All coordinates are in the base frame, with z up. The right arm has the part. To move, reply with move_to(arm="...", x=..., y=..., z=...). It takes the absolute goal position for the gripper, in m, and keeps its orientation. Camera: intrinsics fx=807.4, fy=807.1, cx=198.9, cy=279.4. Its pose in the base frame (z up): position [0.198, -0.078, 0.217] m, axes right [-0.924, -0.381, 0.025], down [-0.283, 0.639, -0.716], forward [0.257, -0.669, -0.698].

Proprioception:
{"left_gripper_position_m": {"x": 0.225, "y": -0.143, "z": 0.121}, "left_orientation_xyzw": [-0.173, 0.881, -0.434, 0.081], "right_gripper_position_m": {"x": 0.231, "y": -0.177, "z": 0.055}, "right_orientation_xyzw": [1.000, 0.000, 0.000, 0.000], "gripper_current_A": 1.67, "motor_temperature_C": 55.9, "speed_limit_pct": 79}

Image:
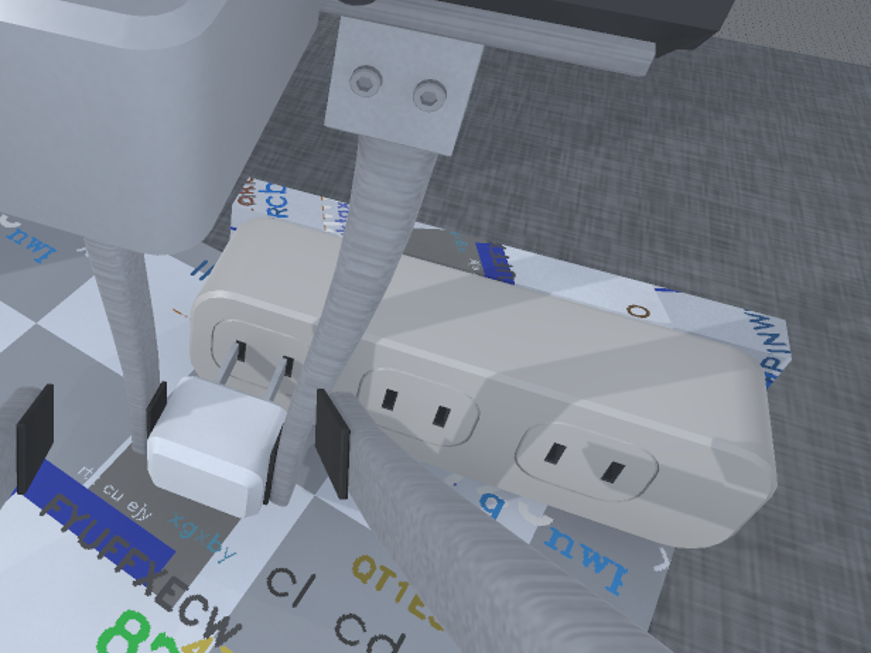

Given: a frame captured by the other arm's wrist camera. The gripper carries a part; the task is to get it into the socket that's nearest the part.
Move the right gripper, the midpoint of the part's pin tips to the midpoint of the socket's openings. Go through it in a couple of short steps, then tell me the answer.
Now at {"x": 0.231, "y": -0.177, "z": 0.055}
Move by {"x": -0.001, "y": -0.002, "z": -0.002}
x: 0.231 - 0.001 = 0.230
y: -0.177 - 0.002 = -0.179
z: 0.055 - 0.002 = 0.053
Final answer: move_to(arm="right", x=0.230, y=-0.179, z=0.053)

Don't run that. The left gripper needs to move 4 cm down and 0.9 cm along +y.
move_to(arm="left", x=0.225, y=-0.134, z=0.081)

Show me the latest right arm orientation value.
[1.000, 0.000, 0.000, 0.000]
